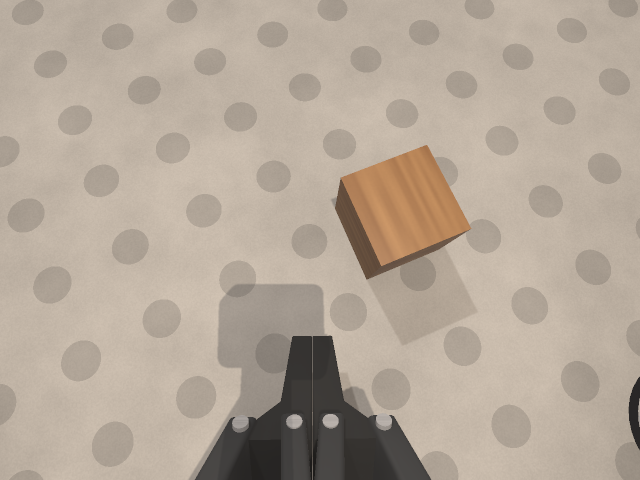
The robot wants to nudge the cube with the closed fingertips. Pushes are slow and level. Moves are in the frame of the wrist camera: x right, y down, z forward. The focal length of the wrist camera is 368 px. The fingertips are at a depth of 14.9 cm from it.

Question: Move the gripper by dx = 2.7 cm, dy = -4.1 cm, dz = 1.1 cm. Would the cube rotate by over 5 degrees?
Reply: Yes.
